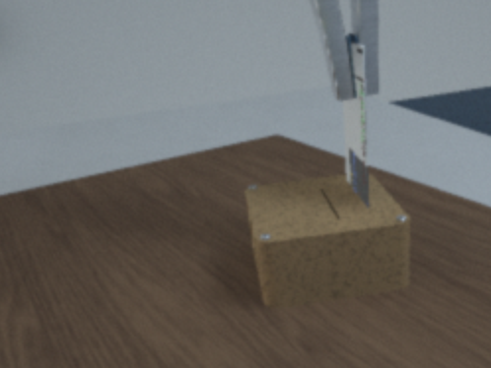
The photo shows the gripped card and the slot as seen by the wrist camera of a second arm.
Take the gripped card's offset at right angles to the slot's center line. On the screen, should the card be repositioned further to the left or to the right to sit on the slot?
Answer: It should be repositioned further to the left.
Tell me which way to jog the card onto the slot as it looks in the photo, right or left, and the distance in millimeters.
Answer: Left, 17.1 millimeters
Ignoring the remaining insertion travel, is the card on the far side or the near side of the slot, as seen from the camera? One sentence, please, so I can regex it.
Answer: It is on the far side.
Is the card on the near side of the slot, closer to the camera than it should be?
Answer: No
